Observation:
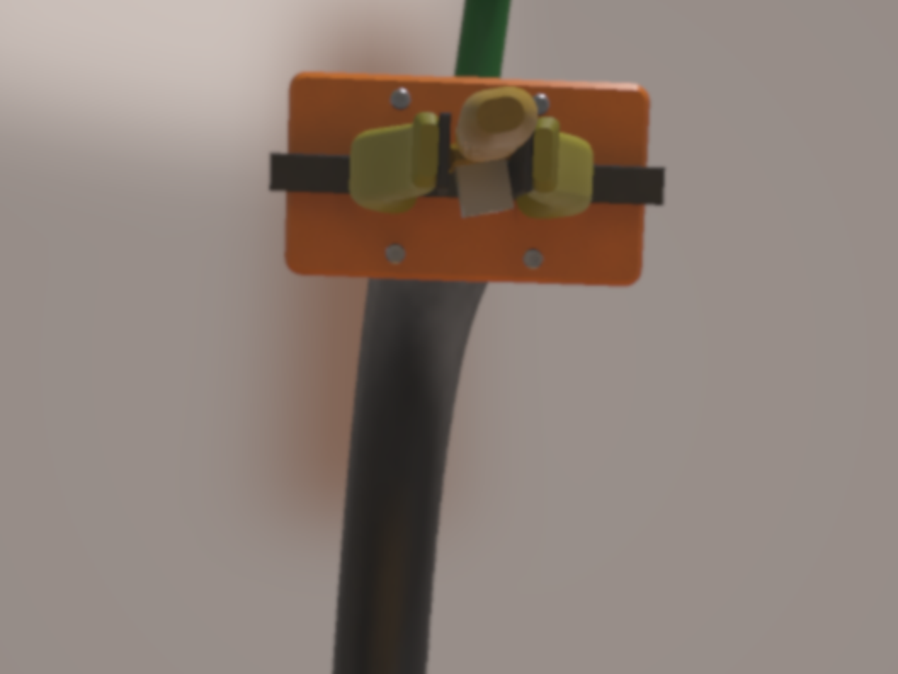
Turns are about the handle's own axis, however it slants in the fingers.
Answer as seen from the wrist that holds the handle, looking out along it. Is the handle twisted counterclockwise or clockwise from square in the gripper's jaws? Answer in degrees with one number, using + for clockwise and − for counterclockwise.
+12
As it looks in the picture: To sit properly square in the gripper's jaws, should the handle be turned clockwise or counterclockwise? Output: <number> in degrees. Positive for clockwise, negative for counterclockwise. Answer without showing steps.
+12
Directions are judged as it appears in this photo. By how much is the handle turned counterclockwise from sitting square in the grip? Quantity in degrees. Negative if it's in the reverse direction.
+12
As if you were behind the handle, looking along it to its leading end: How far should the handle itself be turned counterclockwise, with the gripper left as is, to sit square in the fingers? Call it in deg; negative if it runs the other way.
+12
